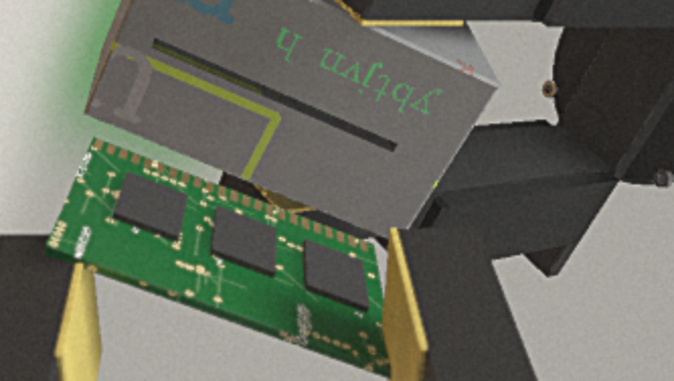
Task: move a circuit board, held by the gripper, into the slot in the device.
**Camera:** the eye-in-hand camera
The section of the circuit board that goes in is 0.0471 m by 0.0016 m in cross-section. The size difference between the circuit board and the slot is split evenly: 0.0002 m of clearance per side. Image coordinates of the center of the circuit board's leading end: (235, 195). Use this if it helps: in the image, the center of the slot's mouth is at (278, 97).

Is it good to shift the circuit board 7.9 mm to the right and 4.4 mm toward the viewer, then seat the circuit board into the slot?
No. Tilt the circuit board's rear end 5° away from the viewer, pivoting on its leading end. Twist it 3° clockwise, as seen from its rear end. Then make that move, and slide it straight in.
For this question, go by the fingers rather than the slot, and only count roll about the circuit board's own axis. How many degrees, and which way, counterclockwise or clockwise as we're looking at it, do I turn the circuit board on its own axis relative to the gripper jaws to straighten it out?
23 degrees counterclockwise
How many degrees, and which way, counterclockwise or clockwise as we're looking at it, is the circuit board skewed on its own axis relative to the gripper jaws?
23 degrees clockwise
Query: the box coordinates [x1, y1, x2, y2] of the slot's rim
[151, 37, 397, 152]
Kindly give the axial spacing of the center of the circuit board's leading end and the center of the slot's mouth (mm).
26.8
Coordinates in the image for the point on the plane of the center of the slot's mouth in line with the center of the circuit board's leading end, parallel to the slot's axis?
(234, 122)
